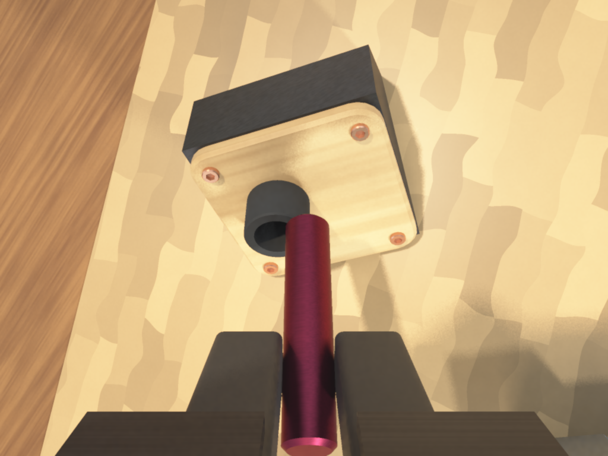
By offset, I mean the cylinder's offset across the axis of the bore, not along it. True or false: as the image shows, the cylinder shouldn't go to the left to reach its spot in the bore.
False
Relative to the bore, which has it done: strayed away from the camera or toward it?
toward
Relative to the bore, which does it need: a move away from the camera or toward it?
away
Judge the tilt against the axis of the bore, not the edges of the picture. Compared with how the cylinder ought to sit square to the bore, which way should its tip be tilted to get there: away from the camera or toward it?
Away from the camera
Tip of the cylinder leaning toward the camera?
Yes
